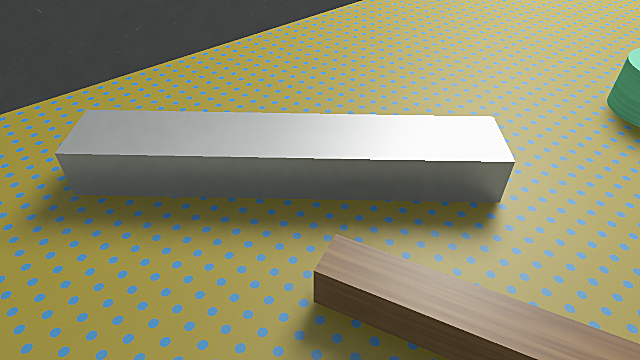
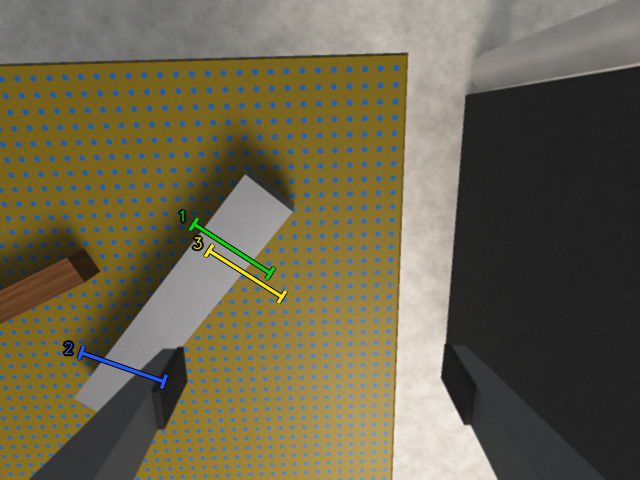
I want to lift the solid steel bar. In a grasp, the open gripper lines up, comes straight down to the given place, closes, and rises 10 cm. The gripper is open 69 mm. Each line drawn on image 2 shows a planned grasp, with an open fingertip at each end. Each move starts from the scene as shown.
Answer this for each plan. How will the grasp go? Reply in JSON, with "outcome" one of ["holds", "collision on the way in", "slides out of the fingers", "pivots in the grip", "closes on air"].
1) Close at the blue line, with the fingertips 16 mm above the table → {"outcome": "pivots in the grip"}
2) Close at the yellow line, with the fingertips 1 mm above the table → {"outcome": "collision on the way in"}
